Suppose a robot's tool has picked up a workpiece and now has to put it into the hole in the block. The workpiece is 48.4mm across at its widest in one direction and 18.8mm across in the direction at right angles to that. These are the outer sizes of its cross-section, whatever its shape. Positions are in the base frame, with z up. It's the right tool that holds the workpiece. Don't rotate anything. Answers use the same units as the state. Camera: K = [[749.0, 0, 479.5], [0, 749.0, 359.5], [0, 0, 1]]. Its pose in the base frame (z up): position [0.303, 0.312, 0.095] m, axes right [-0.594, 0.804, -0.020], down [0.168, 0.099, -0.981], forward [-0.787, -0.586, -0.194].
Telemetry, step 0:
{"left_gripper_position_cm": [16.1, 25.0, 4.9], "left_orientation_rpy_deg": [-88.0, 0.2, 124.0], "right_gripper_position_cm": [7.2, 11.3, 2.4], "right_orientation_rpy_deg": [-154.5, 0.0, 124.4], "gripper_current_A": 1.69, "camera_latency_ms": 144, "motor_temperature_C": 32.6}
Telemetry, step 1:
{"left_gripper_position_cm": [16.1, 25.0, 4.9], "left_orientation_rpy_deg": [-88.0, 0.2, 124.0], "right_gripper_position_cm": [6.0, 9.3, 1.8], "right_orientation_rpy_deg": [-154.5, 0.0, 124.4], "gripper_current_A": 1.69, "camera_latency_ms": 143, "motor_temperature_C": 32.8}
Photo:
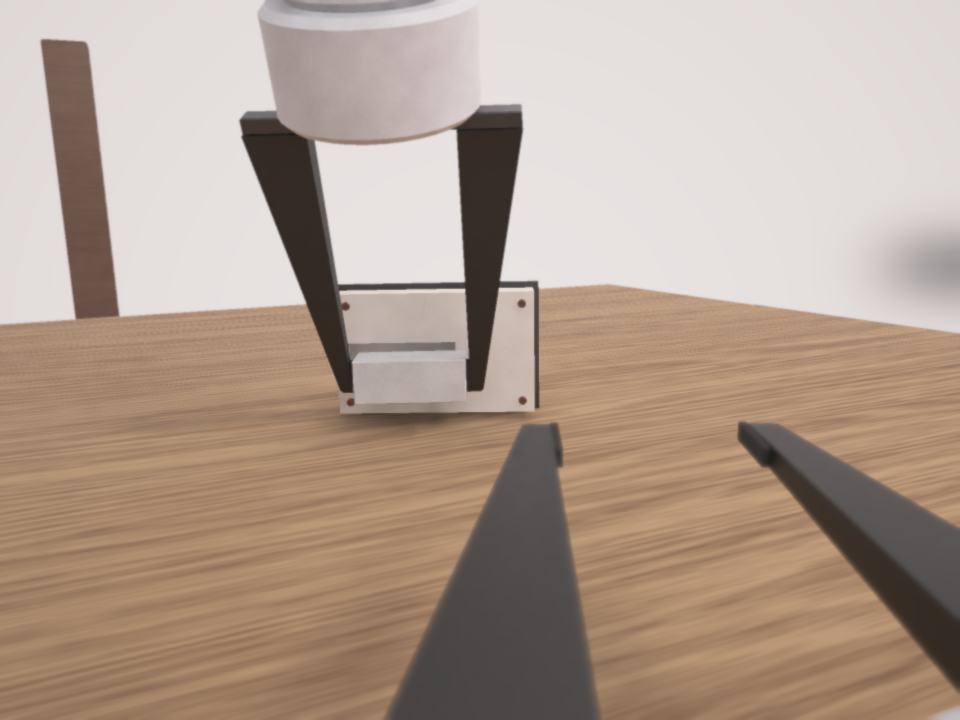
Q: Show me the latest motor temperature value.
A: 32.8 C
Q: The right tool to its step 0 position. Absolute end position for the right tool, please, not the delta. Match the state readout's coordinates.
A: [7.2, 11.3, 2.4]
